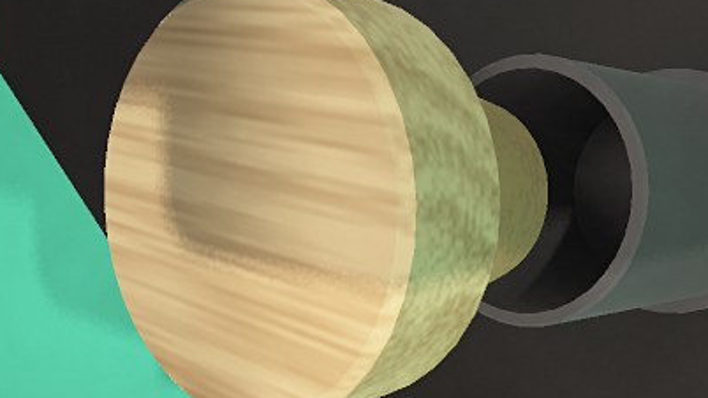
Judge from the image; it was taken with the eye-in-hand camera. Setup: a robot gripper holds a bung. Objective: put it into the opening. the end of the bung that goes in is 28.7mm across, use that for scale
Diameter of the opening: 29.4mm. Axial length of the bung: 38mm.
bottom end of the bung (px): (465, 191)
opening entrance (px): (518, 191)
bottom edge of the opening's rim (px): (517, 312)
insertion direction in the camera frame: [0.71, -0.03, 0.70]
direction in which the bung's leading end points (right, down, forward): [0.66, -0.06, 0.75]
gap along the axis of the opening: 3.7 mm
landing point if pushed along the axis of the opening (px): (483, 191)
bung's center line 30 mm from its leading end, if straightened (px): (275, 191)

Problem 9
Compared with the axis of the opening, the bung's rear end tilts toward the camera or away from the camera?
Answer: toward

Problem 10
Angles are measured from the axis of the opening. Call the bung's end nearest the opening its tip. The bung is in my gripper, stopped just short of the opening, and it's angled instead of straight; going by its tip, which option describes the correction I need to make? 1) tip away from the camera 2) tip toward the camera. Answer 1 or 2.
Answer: 2

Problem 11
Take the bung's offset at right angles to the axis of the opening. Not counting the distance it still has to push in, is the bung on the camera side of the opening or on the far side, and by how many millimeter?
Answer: On the far side, 5.2 mm.

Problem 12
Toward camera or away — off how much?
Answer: 5.2 mm away from the camera.

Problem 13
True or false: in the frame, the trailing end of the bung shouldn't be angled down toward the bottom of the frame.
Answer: True

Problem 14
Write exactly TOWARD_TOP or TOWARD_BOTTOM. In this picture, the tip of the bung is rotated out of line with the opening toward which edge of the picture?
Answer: TOWARD_TOP
